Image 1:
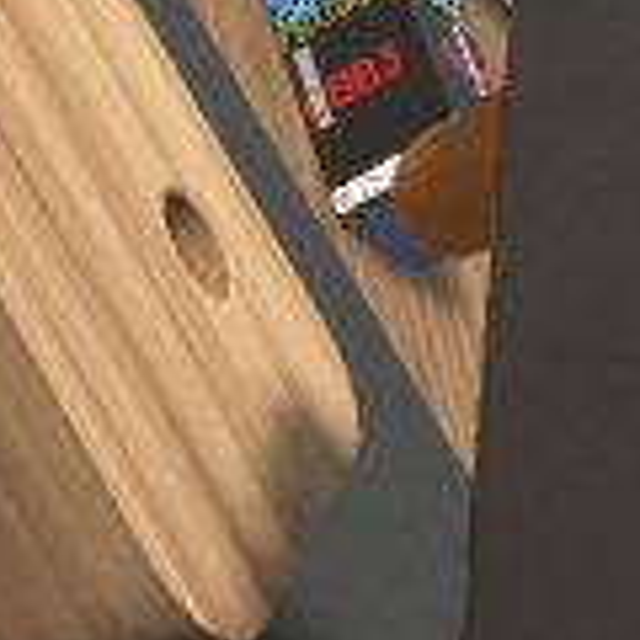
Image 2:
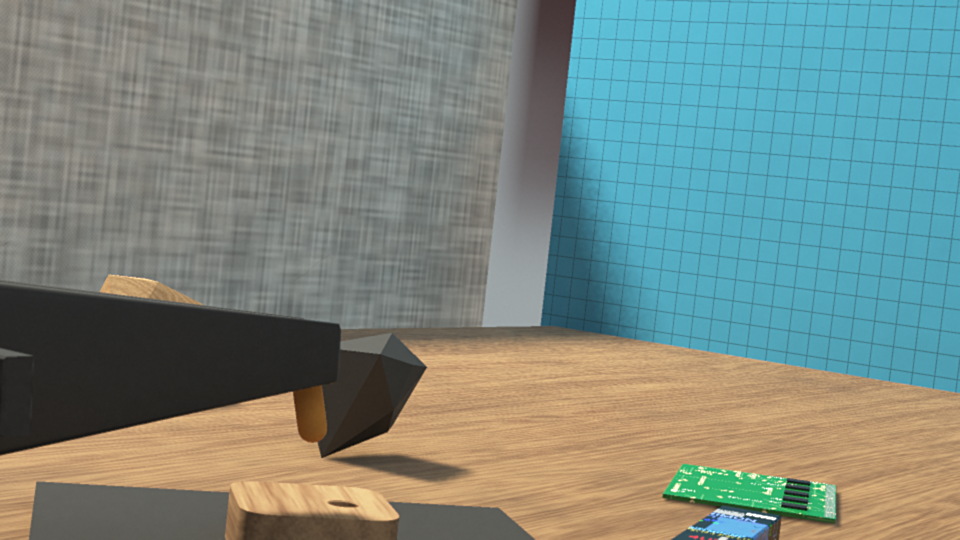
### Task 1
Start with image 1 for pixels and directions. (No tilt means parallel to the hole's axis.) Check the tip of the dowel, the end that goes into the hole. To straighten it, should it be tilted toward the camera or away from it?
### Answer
Toward the camera
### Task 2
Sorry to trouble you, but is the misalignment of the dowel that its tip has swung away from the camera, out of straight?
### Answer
Yes
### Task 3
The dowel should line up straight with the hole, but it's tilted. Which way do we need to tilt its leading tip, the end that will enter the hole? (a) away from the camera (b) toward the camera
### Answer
b
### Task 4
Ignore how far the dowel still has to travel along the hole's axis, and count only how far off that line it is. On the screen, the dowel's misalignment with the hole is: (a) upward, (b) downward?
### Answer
(b) downward
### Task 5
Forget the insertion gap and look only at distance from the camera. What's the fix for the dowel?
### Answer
Move it away from the camera.
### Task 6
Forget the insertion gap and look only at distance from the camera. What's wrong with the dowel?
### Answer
Too close to the camera.
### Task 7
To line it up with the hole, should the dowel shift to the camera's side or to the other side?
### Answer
the other side
